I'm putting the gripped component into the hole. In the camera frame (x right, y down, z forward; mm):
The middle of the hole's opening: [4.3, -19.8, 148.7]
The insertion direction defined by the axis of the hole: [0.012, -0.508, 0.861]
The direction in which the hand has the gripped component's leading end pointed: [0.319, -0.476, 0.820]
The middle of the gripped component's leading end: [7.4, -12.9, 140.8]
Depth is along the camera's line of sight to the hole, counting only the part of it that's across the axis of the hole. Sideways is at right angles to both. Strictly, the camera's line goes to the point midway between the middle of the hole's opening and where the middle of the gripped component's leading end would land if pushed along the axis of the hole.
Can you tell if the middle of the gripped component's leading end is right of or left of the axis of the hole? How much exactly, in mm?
3 mm right
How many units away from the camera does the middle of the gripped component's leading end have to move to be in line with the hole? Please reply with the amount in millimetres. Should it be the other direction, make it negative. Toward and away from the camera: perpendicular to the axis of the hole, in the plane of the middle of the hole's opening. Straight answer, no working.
-2
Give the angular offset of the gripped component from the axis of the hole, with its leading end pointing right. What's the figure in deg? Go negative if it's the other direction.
18
